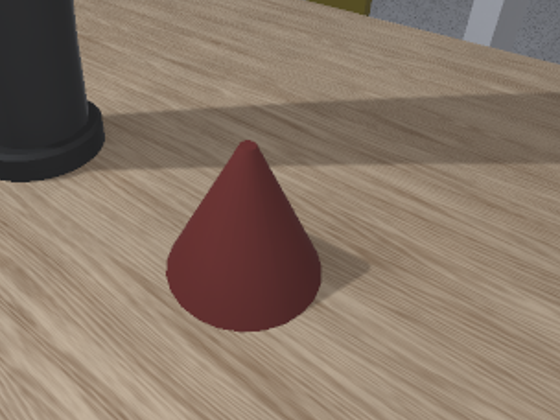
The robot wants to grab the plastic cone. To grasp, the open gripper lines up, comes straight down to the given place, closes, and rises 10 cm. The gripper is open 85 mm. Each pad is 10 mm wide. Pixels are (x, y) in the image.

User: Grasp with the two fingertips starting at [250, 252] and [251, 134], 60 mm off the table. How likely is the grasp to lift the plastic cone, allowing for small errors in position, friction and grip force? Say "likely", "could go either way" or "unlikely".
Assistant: could go either way
